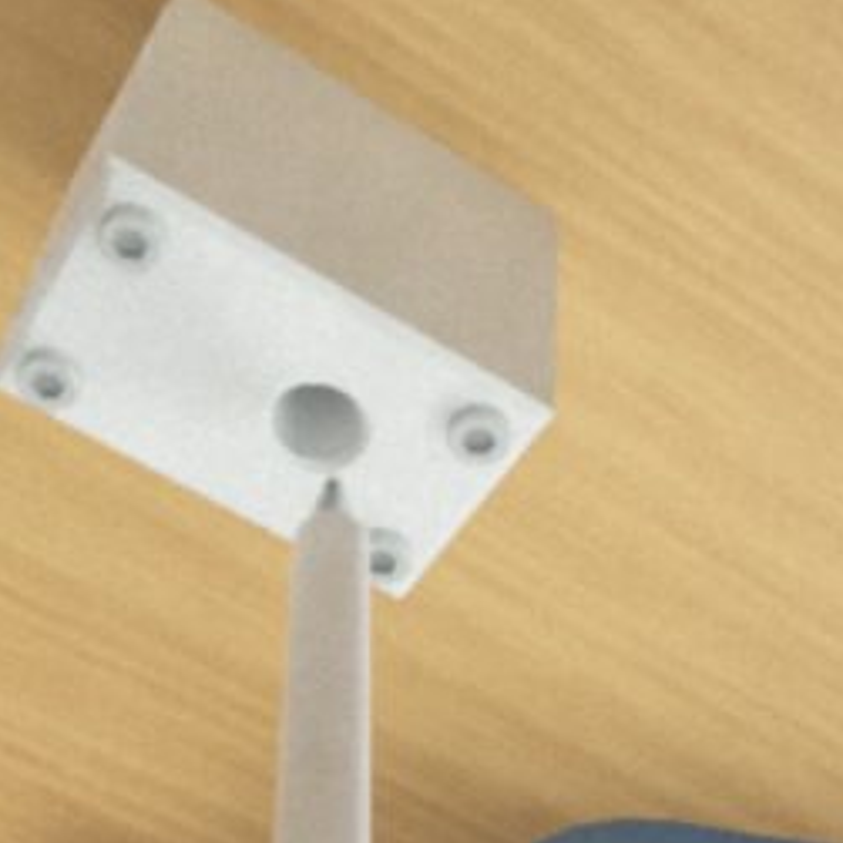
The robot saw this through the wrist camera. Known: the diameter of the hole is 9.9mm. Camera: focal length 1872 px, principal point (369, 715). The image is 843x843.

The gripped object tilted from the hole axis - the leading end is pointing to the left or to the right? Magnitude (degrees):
3.7° left
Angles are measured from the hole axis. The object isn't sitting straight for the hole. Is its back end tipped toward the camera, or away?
Toward
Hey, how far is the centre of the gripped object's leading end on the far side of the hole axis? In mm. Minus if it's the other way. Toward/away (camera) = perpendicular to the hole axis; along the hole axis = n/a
+2
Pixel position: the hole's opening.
(315, 427)
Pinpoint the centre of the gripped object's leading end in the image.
(333, 471)
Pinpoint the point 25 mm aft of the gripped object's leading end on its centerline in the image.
(329, 603)
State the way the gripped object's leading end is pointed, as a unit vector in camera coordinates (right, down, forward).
[0.00, -0.59, 0.81]
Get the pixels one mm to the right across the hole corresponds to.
9.6
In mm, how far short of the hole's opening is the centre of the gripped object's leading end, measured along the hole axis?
4 mm
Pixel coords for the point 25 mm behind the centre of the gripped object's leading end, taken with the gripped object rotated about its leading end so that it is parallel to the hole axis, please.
(306, 627)
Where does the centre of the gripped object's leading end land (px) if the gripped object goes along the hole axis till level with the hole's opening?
(337, 448)
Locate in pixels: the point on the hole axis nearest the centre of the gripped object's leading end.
(311, 450)
